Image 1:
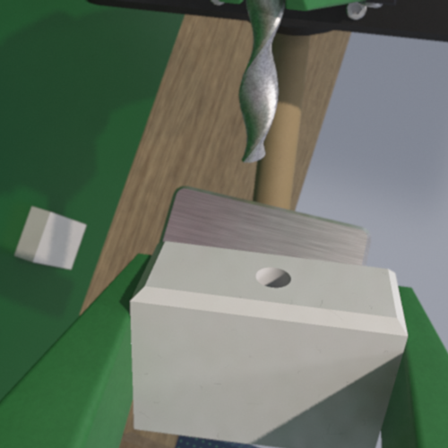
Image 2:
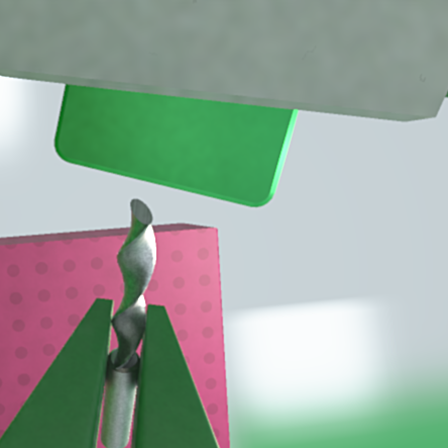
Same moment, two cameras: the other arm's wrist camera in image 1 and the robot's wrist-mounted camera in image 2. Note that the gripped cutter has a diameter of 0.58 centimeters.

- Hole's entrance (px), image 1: [273, 277]
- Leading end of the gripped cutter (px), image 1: [253, 156]
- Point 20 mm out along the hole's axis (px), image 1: [286, 173]
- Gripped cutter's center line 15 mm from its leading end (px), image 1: [261, 57]
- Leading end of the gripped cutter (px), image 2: [141, 211]
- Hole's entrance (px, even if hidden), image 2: [203, 65]
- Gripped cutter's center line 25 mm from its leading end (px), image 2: [127, 328]
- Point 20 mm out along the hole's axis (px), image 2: [181, 205]
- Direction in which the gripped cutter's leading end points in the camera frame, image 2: [0.09, -0.71, -0.70]
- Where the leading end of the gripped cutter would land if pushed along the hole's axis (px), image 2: [157, 55]
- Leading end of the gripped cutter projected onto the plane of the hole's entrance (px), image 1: [242, 277]
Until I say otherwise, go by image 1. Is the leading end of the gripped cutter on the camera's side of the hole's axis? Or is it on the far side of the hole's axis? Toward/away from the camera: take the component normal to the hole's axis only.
Camera's side
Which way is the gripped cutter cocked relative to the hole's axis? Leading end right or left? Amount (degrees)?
1° right
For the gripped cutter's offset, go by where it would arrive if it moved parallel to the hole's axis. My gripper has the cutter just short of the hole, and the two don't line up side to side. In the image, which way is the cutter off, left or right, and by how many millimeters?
Left, 5.4 mm
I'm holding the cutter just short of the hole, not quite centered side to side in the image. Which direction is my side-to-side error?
Leftward.
